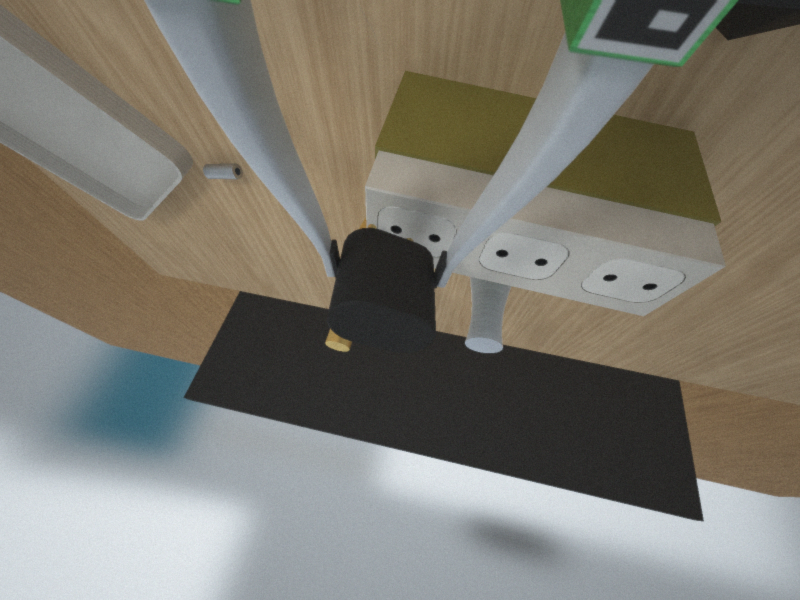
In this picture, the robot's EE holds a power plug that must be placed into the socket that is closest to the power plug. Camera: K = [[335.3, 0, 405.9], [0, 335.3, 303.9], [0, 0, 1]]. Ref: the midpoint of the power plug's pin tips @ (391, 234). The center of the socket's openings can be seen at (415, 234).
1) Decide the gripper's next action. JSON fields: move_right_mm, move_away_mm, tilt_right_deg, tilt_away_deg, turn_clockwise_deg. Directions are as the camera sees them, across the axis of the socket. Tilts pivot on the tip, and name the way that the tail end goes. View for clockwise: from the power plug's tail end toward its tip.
{"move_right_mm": 11.2, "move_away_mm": -0.4, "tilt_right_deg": -8, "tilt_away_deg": 13, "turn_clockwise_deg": -18}
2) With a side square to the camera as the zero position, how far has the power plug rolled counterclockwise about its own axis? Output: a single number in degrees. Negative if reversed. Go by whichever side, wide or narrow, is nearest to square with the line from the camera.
-18
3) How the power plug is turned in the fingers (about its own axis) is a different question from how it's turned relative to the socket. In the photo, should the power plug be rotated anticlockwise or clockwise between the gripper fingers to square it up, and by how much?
It should be rotated 18° anticlockwise between the fingers.
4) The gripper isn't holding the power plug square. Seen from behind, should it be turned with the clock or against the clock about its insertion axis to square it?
It should be turned against the clock.
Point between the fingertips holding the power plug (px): (387, 277)
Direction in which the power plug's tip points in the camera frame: [0.03, -0.77, 0.64]
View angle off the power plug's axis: 39°
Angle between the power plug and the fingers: 71°
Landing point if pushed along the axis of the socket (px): (392, 227)
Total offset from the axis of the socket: 11.2 mm
